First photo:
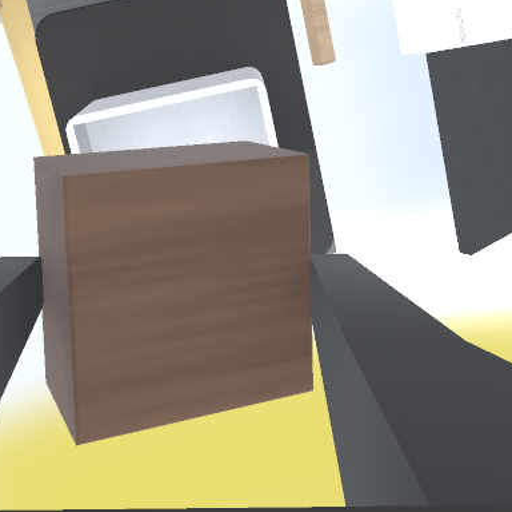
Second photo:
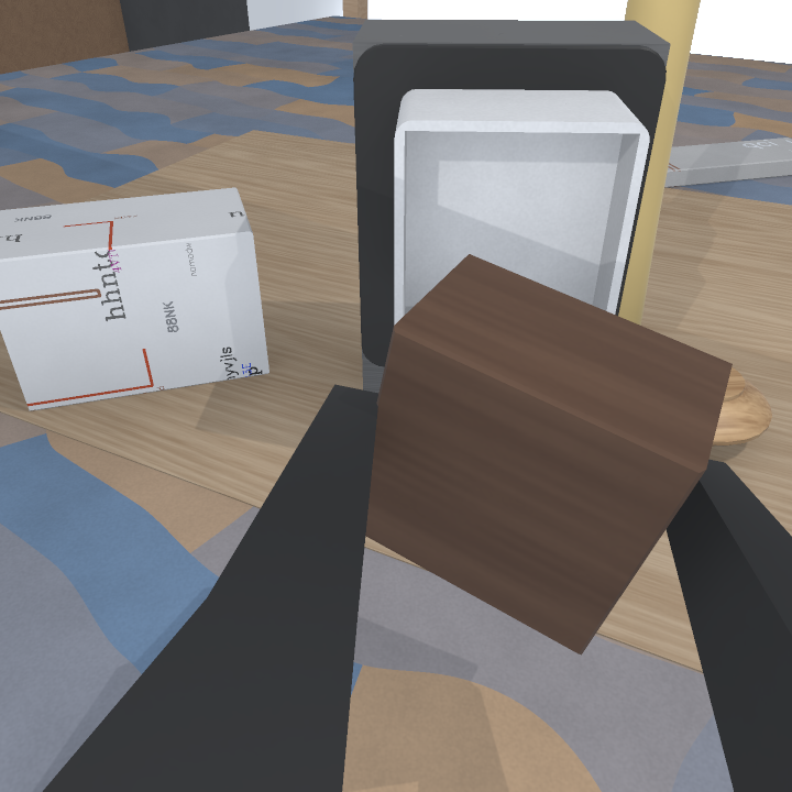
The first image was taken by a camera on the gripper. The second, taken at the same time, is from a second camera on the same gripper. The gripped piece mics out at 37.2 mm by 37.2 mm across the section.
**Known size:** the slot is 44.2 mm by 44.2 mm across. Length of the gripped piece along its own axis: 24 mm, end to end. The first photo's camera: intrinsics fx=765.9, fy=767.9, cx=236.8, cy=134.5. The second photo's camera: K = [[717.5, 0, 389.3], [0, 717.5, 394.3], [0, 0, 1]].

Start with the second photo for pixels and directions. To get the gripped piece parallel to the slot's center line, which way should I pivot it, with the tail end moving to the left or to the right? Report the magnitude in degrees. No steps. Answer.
23° right
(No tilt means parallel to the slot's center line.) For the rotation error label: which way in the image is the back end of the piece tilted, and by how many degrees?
Left, 23°
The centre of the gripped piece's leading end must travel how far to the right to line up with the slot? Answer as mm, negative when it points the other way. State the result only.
-0.9
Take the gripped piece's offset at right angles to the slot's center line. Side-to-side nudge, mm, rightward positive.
-0.9 mm
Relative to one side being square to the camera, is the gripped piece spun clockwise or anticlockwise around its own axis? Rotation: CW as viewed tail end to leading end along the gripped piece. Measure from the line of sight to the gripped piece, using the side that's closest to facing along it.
anticlockwise
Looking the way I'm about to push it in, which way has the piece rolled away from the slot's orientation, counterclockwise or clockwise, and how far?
Clockwise, 12°.
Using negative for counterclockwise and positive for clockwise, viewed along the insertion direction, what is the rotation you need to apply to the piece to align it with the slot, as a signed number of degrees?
-12°
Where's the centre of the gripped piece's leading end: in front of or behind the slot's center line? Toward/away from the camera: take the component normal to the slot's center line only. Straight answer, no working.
behind
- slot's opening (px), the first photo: [185, 195]
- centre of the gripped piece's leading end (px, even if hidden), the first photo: [149, 255]
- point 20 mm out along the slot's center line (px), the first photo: [179, 219]
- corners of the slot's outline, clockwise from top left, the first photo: [72, 125], [256, 85], [294, 262], [118, 298]
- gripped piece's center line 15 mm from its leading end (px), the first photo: [179, 278]
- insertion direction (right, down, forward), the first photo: [-0.01, -0.19, 0.98]
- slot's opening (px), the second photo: [510, 242]
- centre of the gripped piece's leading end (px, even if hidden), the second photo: [550, 407]
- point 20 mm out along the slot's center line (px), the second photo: [519, 285]
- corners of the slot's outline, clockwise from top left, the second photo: [404, 130], [640, 133], [601, 337], [403, 332]
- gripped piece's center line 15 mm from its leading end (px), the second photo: [517, 465]
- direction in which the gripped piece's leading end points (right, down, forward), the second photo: [0.47, -0.51, 0.72]
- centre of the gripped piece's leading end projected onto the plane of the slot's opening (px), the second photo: [519, 261]
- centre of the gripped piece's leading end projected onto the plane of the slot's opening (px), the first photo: [172, 180]
